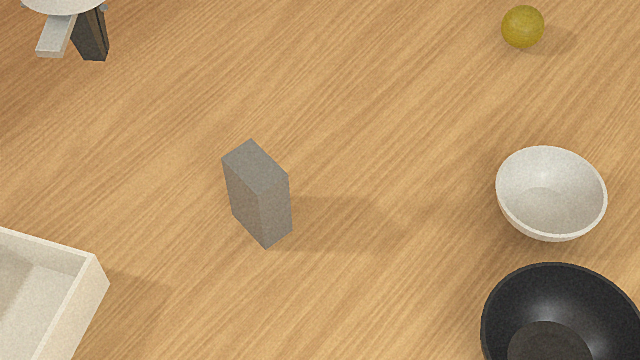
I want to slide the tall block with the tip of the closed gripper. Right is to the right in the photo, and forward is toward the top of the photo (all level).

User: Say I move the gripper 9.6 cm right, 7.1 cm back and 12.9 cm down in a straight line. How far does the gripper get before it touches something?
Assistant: All the way
